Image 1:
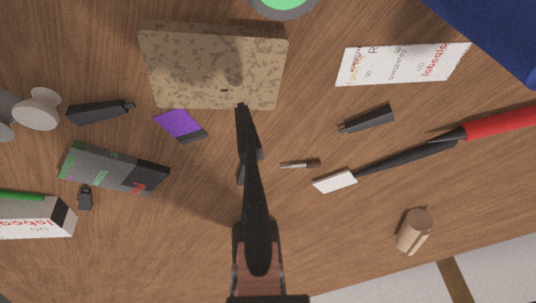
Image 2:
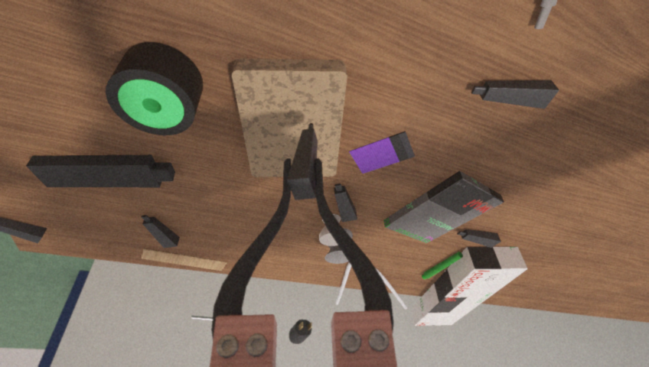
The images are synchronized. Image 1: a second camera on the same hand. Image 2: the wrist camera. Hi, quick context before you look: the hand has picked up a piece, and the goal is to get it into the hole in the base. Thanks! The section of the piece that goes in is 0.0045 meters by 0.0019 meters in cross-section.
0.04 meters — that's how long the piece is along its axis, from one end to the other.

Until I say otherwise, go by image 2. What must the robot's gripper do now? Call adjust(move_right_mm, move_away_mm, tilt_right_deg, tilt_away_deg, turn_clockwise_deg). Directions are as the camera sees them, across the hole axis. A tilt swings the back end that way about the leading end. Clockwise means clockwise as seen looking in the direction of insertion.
adjust(0.0, 9.0, 6, 5, 15)
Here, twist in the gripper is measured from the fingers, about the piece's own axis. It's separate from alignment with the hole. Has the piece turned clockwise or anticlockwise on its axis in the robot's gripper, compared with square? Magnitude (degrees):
Hard to tell from this view: probably between 7 degrees anticlockwise and 38 degrees anticlockwise. A closer look or another angle would help.
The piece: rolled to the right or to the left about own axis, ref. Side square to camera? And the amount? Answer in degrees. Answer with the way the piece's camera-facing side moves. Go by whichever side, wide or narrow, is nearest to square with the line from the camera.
Unclear from this view: somewhere between 35 degrees left and 1 degree right. I'd look again from closer, or from another side.
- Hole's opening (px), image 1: (224, 90)
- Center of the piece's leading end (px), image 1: (240, 103)
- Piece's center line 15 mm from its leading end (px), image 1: (244, 121)
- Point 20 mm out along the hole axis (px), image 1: (224, 115)
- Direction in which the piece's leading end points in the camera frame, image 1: [-0.20, -0.74, 0.64]
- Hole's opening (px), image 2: (311, 126)
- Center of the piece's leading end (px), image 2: (311, 127)
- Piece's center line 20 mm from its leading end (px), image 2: (306, 155)
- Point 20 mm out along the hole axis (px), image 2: (312, 154)
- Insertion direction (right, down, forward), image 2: [-0.05, -0.78, 0.62]
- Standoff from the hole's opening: 10.8 mm
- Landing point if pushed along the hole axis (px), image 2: (310, 113)
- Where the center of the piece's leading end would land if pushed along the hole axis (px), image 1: (239, 90)
